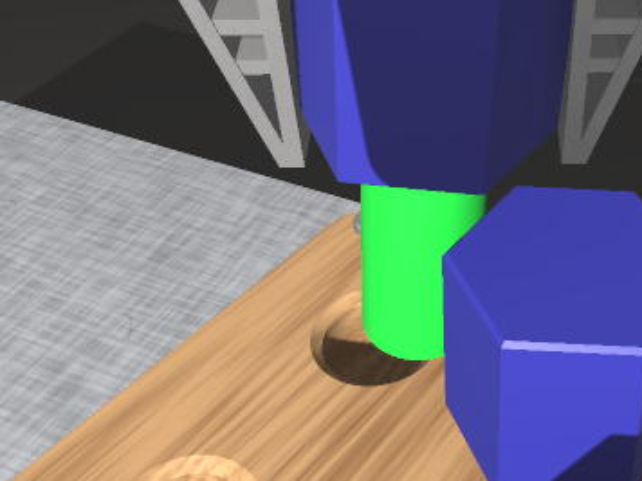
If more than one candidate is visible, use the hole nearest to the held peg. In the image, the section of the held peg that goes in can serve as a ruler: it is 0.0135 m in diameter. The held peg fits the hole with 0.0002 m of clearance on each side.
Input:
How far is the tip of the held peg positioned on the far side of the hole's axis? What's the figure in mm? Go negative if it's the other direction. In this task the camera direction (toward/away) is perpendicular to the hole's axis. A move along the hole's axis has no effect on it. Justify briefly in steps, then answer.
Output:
Tip at x=419, y=319, hole at x=375, y=334
Gap along the axis ≈ 7.9 mm
Pushed straight in, it lands at x=421, y=365
Its miss has a component of 35.5 px toward the camera
Scale that way ≈ 6.13 px/mm
Offset = 35.5 / 6.13 = 5.8 mm
Answer: -5.8

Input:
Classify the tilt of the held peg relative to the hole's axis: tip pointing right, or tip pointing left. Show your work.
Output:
Tip at x=419, y=319
30 mm back along its center line: x=427, y=116
If it were straight, that would be at x=410, y=112
The difference has a component of 16.0 px right
At about 9.88 px/mm, that's 16.0 / 9.88 = 1.6 mm
Its upper end leans asin(1.6 / 30) = 3° that way, so its tip points left
Answer: left

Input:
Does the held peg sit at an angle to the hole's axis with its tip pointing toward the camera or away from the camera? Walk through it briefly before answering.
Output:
If it were straight, the held peg would be seen about 43° from end-on
It's seen about 42° from end-on
Its upper end leans 43 - 42 = 1° toward the camera, so its tip points away from the camera
Answer: away

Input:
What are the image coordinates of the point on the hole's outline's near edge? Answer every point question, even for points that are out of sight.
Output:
x=377, y=376

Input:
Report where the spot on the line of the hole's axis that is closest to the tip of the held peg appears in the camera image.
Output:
x=372, y=289
